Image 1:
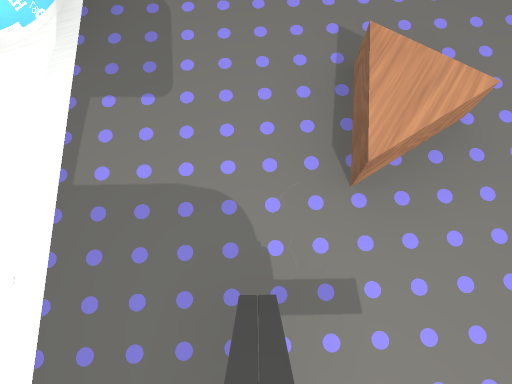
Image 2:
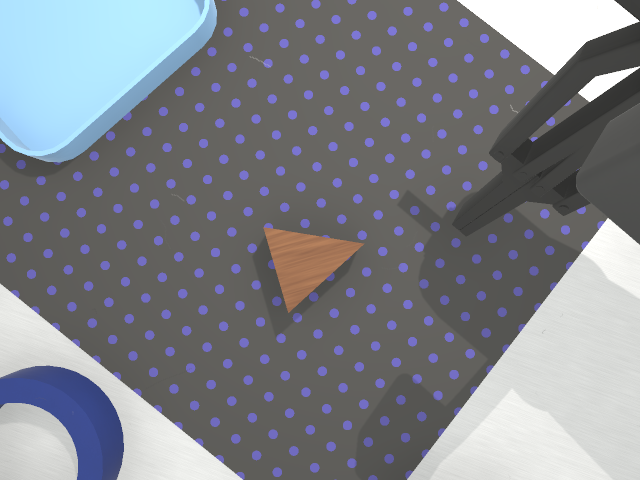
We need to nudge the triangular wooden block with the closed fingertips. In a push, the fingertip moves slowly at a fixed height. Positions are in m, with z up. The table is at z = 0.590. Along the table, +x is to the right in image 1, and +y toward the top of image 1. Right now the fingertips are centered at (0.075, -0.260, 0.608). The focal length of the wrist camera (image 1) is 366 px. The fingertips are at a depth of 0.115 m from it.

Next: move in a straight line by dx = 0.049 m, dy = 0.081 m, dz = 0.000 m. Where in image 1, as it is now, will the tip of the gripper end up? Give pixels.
(383, 103)

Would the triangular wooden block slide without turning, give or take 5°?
No
